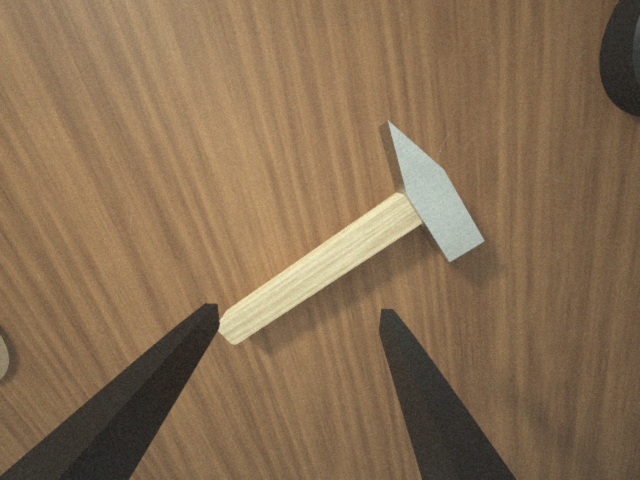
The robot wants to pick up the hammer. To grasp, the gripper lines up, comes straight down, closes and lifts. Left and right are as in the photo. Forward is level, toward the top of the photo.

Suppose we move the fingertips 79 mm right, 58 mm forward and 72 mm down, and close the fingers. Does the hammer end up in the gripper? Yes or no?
Yes

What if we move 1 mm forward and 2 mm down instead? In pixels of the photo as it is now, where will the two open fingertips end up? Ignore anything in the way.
(220, 309) and (379, 314)

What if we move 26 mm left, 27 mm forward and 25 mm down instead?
(184, 242) and (323, 246)

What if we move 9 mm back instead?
(221, 331) and (378, 336)

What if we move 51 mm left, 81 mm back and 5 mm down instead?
(152, 428) and (279, 433)
